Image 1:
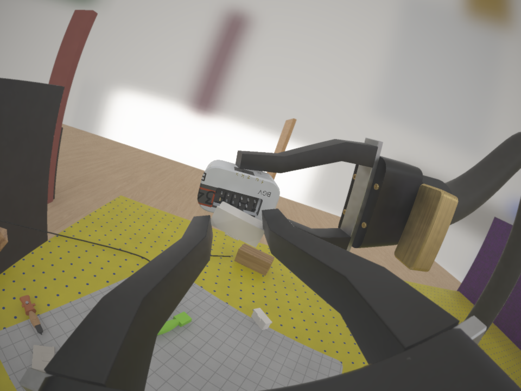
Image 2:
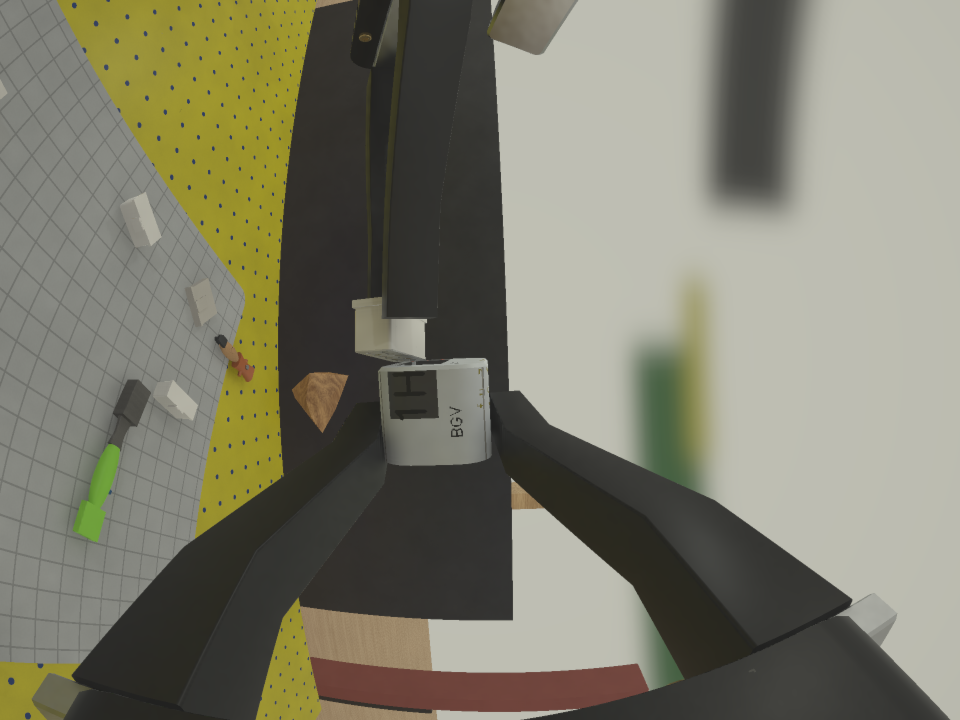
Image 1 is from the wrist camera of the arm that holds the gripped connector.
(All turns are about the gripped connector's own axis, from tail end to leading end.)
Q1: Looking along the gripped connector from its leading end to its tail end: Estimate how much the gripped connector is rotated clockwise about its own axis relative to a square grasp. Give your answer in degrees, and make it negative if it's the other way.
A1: -32

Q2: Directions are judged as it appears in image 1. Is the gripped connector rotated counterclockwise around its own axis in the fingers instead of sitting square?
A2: no
